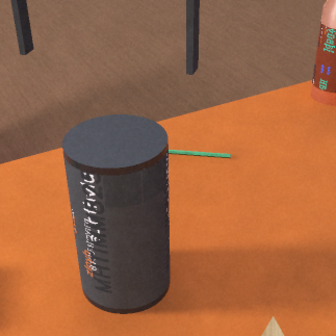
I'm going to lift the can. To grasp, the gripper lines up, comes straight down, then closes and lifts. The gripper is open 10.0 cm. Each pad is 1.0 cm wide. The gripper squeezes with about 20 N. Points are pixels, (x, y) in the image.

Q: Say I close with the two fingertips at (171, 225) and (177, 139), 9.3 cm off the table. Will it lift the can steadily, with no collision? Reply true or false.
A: false
